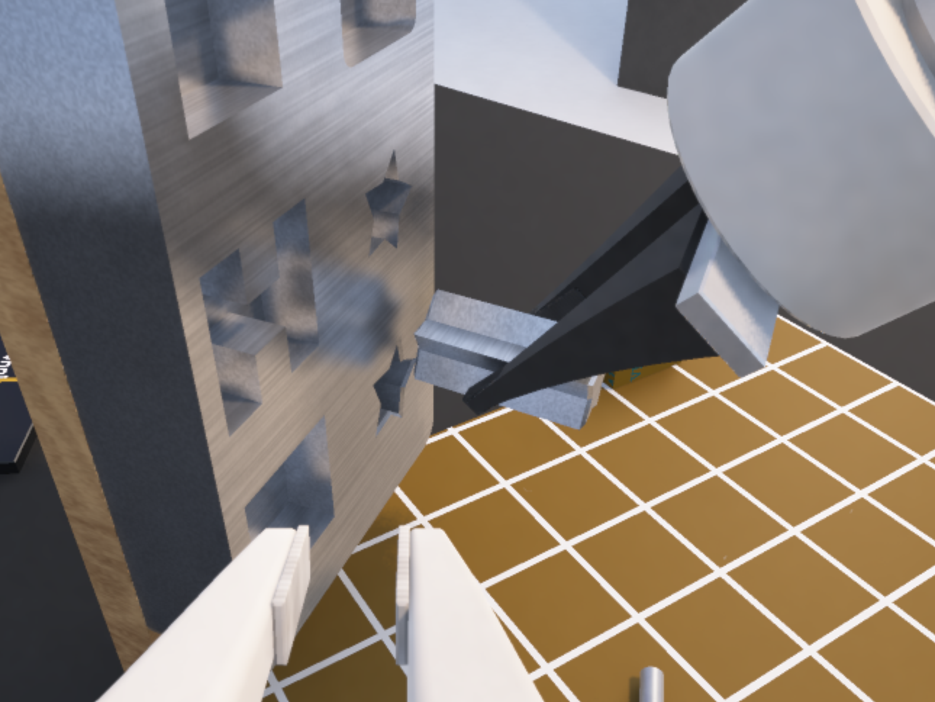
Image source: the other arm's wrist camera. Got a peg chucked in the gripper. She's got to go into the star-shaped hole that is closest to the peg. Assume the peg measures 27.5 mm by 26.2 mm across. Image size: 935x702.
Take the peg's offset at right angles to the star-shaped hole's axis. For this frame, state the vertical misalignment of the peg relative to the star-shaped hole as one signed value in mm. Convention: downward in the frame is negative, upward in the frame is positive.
+18.3 mm
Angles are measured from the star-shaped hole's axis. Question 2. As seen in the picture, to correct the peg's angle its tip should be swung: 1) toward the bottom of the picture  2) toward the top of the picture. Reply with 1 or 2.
1
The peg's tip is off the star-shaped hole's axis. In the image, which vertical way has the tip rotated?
Up
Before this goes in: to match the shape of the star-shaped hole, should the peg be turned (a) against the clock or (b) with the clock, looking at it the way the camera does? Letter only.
b
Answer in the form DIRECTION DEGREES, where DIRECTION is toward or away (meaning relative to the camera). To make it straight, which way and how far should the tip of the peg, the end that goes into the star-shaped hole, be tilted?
away 2
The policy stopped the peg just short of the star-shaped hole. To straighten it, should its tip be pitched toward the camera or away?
Its tip should be pitched away from the camera.
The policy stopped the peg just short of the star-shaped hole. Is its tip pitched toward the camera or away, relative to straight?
Its tip is pitched toward the camera.
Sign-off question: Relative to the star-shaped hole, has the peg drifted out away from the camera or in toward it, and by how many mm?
In toward the camera, 1.9 mm
